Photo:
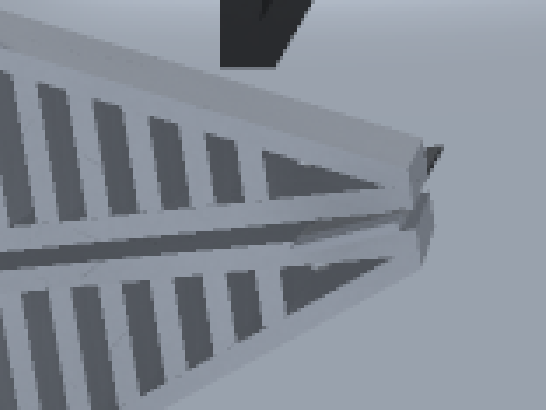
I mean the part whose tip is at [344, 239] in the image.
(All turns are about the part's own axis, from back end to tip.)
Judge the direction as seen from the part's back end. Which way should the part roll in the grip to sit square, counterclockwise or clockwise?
Counterclockwise
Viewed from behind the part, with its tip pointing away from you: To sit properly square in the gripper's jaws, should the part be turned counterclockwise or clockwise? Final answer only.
Counterclockwise
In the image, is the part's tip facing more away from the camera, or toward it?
Toward
